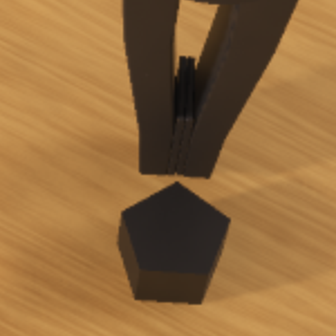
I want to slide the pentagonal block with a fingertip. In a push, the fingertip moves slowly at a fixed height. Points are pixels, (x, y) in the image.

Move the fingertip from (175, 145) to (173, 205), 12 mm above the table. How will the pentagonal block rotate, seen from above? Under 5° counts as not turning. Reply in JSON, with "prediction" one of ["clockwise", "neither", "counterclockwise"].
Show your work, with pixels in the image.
In the image, it goes mostly down.
The center of mass is at (172, 246).
The push's line passes through the center of mass.
Pushing down, through the center of mass, slides it with almost no turn.
Answer: {"prediction": "neither"}
